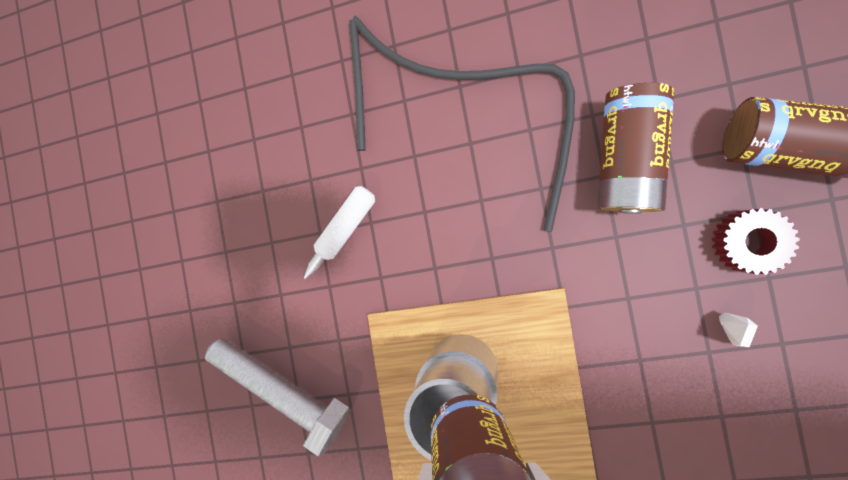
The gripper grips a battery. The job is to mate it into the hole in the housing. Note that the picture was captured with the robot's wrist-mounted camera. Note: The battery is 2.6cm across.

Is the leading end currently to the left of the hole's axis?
No
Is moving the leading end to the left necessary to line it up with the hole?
Yes
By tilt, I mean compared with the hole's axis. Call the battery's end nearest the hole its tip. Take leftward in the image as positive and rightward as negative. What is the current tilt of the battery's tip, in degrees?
11°
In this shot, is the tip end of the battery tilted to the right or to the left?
It's tilted to the left.
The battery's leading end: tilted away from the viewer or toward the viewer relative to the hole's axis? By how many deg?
3° away
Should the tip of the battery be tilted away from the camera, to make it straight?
No
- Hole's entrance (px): (446, 421)
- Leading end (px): (469, 432)
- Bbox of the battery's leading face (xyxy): [430, 394, 507, 470]
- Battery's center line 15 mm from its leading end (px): (474, 456)
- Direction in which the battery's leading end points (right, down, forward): [0.00, -0.01, 1.00]
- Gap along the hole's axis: 4.1 mm
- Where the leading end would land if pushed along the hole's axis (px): (470, 426)
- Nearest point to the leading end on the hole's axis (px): (444, 427)
